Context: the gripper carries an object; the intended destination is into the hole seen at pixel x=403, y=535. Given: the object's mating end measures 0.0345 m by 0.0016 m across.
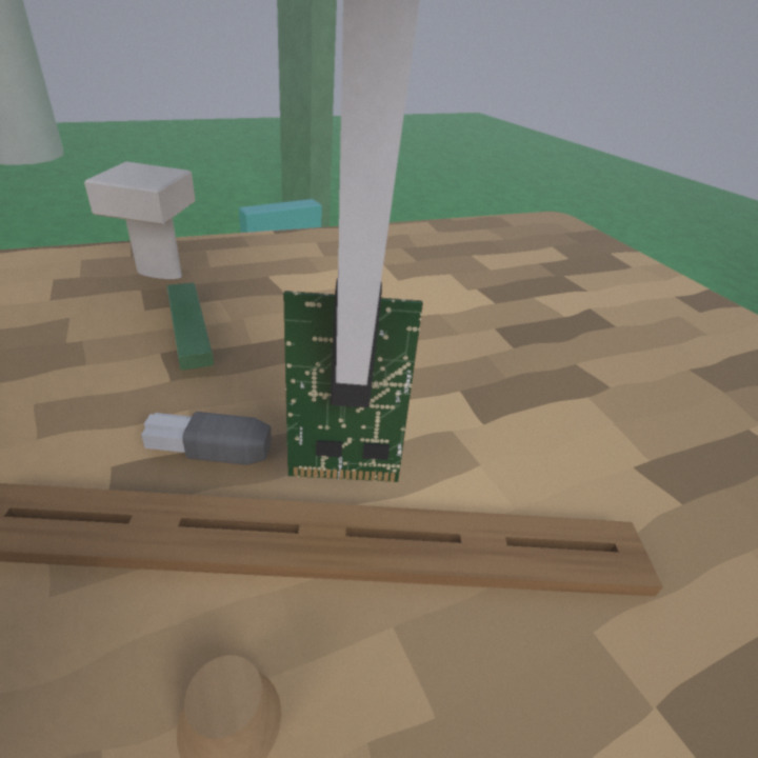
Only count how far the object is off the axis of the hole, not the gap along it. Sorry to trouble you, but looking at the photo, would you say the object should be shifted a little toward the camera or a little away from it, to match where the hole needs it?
toward

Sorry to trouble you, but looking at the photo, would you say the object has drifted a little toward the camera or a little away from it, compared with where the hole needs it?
away

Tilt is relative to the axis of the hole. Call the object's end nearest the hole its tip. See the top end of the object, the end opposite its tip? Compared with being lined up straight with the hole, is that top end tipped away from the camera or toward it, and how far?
Away from the camera, 5 degrees.

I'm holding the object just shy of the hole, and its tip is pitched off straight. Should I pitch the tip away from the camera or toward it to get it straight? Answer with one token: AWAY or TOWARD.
AWAY

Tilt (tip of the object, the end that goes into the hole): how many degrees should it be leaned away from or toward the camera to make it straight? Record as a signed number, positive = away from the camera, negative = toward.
5°

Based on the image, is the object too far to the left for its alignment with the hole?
Yes

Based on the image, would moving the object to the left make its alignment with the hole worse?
Yes

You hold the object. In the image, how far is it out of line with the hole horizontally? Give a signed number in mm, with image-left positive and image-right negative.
+21.2 mm
